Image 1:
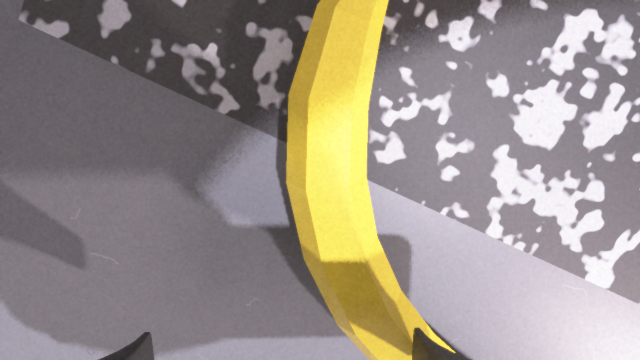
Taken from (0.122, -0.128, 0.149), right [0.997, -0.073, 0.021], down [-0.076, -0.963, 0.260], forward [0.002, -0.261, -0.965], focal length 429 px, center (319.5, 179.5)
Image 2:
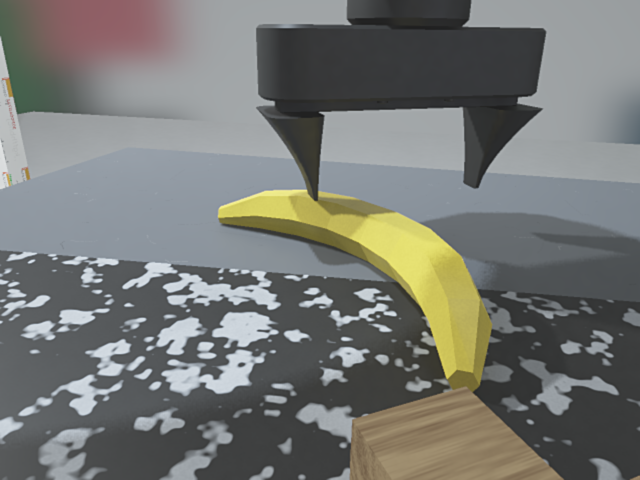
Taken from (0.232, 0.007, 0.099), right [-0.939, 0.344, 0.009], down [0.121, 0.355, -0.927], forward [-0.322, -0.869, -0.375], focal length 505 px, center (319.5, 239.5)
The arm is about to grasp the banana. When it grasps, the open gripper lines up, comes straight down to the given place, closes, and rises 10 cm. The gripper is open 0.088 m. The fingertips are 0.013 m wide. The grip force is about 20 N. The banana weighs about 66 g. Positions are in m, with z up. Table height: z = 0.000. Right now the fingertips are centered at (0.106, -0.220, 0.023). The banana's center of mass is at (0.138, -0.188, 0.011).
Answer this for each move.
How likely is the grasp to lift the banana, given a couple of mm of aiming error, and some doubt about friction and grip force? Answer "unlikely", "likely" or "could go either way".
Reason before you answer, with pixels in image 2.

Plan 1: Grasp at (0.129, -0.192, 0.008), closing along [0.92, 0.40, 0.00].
Open fingertips: (309, 269) and (431, 221)
Their height above the table: 0.008 m
Way in: clear.
The fingers overlap it by 0.015 m from their tips.
Width at the pads: 0.028 m
Once gripped, the pads press on it about 5° from head-on.
Weight: about 66 g
Center of mass: (363, 242), 0.010 m horizontally from the middle of where it's gripped
The pads can hold that.
Answer: likely
